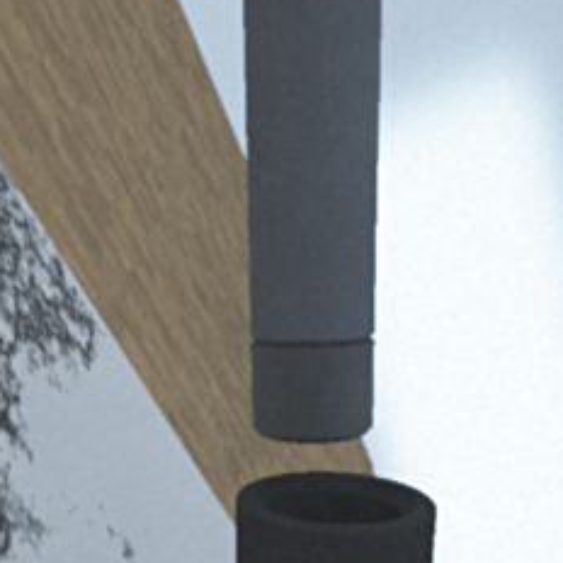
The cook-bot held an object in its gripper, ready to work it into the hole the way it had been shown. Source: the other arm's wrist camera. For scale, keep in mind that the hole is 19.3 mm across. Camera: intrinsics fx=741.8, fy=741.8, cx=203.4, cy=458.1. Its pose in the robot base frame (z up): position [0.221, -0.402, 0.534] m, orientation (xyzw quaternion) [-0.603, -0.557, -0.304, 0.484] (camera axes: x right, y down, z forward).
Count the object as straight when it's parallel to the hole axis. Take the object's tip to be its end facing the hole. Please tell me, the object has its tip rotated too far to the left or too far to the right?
Too far to the right.

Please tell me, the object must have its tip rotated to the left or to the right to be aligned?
To the left.

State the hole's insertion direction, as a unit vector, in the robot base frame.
[0.89, 0.32, -0.32]

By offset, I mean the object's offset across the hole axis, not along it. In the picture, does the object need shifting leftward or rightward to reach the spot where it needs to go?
It needs shifting rightward.

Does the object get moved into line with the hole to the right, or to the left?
right

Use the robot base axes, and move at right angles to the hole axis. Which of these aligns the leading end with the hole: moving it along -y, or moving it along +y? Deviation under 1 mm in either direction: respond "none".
-y

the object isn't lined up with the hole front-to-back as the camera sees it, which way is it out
back, away from the camera

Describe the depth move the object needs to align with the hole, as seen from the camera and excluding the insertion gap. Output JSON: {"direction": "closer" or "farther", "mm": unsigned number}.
{"direction": "closer", "mm": 7.6}

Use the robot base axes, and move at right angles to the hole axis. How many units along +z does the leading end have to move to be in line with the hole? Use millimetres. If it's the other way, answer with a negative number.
4.4

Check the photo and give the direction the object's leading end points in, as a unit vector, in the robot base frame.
[0.90, 0.33, -0.29]

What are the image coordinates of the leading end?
(312, 431)

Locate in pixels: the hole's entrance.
(334, 497)

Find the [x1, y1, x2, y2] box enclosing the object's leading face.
[258, 420, 366, 443]

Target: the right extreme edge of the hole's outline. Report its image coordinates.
(403, 500)

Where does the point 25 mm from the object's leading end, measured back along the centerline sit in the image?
(312, 262)

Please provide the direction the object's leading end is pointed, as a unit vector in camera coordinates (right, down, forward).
[0.04, 0.97, 0.25]

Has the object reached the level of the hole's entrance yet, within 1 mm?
No

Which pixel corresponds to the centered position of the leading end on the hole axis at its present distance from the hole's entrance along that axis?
(337, 443)

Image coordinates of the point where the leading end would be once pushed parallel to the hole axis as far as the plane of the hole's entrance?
(310, 481)

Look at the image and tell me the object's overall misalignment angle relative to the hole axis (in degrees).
2
